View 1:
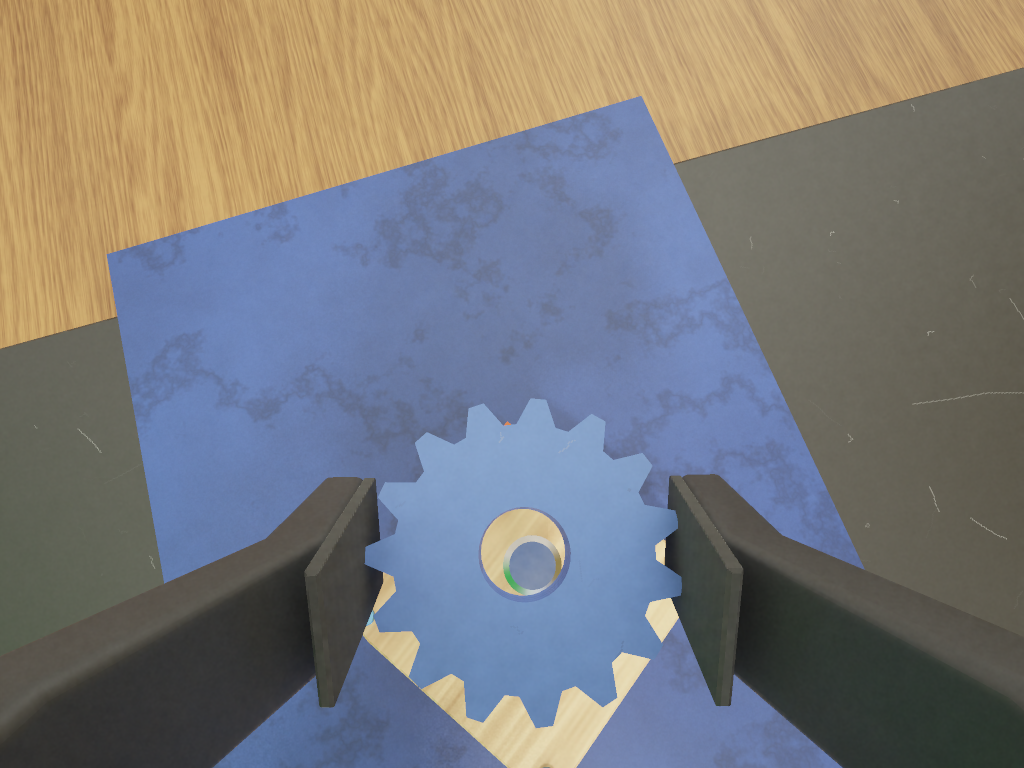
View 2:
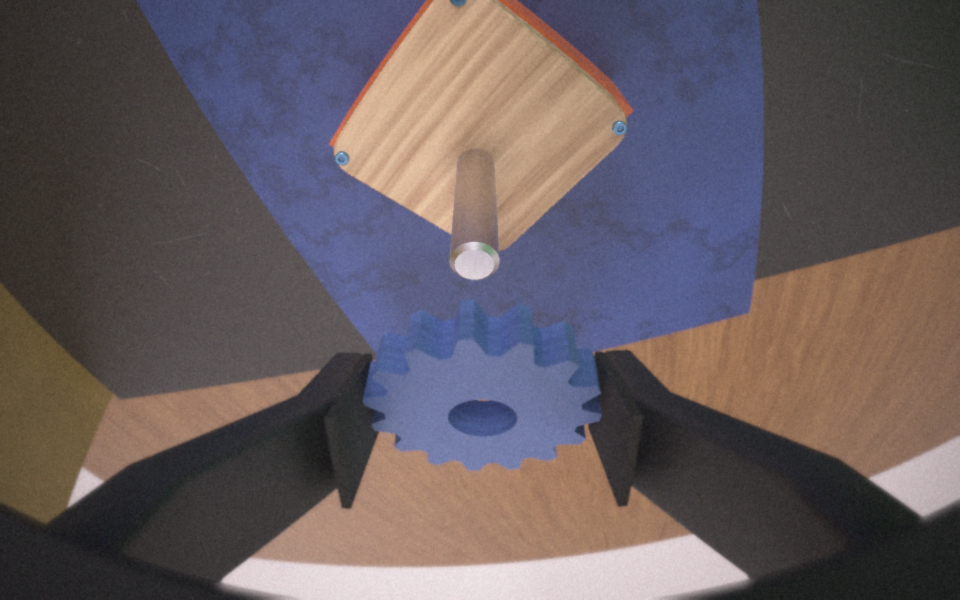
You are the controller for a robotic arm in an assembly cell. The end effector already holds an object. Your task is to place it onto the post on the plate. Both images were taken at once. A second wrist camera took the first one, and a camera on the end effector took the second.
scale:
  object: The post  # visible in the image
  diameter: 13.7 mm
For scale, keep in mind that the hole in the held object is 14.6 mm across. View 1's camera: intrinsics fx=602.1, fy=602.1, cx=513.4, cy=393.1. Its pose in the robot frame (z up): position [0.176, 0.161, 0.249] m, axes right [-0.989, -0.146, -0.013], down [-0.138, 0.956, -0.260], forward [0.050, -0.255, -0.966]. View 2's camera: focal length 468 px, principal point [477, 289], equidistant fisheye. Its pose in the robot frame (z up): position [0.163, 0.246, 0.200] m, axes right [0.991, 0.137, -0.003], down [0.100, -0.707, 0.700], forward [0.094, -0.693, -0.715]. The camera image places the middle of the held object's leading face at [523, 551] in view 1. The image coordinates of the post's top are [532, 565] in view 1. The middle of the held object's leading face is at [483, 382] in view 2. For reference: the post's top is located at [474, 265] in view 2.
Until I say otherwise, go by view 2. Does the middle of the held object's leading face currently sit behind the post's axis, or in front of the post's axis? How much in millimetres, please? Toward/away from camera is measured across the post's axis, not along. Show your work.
Leading end at [483, 382], post at [474, 265]
Gap along the axis ≈ 36.0 mm
Pushed straight on, it lands at [482, 272]
Its miss has a component of 7.8 px away from the viewer
Scale that way ≈ 2.73 px/mm
Offset = 7.8 / 2.73 = 2.9 mm
Answer: behind, 2.9 mm
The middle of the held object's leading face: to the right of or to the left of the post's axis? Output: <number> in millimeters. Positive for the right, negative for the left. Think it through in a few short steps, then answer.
Leading end at [483, 382], post at [474, 265]
Gap along the axis ≈ 36.0 mm
Pushed straight on, it lands at [482, 272]
Its miss has a component of 8.2 px to the right
Scale that way ≈ 3.67 px/mm
Offset = 8.2 / 3.67 = 2.2 mm
Answer: 2.2
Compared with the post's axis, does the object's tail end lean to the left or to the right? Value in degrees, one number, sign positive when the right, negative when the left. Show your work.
Leading end at [483, 382]
10 mm back along its center line: [482, 419]
If it were straight, that would be at [483, 420]
The difference has a component of 1.1 px to the left
At about 4.77 px/mm, that's 1.1 / 4.77 = 0.2 mm
Its tail end leans asin(0.2 / 10) = 1° that way, so its leading end points to the right
Answer: -1
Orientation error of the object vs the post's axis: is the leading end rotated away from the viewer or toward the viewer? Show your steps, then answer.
Leading end at [483, 382]
10 mm back along its center line: [482, 419]
If it were straight, that would be at [483, 420]
The difference has a component of 1.0 px toward the viewer
At about 2.32 px/mm, that's 1.0 / 2.32 = 0.4 mm
Its tail end leans asin(0.4 / 10) = 2° that way, so its leading end points away from the viewer
Answer: away
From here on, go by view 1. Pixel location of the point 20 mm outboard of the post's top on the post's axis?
[534, 567]
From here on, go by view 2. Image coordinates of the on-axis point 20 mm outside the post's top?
[473, 320]
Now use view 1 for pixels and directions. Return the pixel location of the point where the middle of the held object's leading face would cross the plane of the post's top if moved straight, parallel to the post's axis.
[522, 552]
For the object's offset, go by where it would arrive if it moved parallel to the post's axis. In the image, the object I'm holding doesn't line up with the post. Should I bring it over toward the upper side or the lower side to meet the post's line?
lower
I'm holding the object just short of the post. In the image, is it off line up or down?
up
